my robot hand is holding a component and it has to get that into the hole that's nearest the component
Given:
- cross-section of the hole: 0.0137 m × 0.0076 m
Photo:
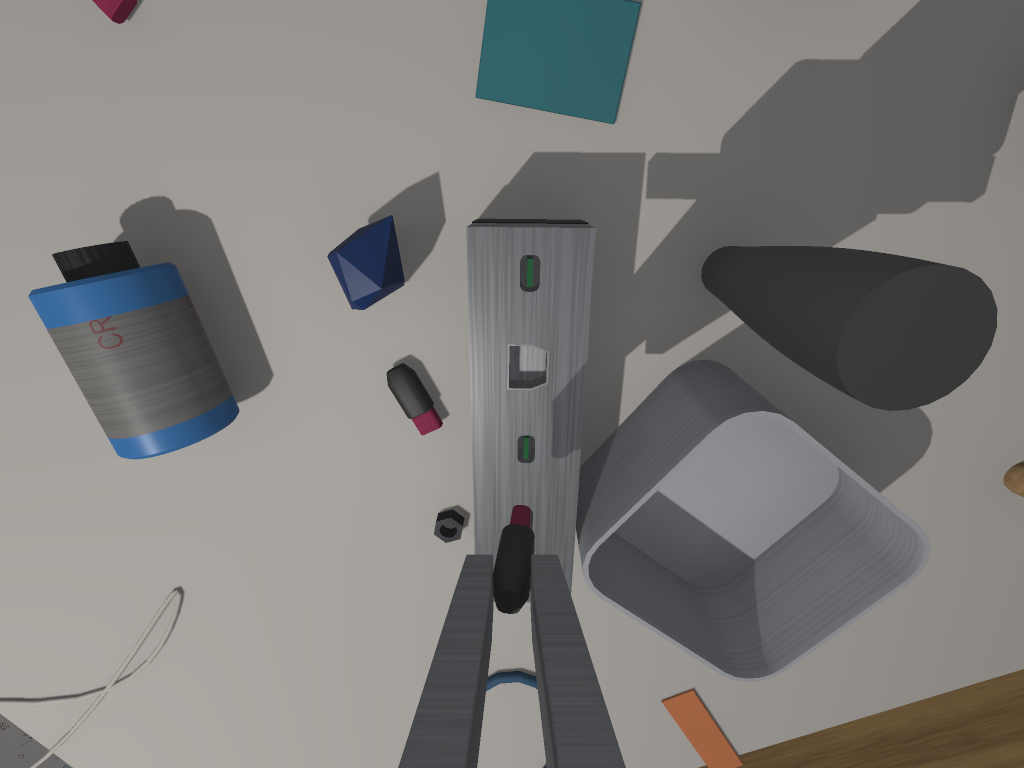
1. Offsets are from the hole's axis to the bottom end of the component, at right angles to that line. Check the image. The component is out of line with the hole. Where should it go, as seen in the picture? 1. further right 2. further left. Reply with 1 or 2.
1
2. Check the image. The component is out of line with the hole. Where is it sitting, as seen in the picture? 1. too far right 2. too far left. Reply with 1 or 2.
2
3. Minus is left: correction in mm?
2 mm
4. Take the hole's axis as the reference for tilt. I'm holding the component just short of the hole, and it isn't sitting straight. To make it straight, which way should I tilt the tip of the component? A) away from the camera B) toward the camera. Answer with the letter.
A
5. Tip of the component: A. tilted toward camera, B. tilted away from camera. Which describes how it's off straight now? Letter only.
A
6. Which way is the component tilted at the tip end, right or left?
Right
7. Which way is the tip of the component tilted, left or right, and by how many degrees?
Right, 6 degrees
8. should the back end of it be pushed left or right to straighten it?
right
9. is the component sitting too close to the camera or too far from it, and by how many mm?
too far from the camera, 11 mm
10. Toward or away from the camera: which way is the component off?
Away from the camera
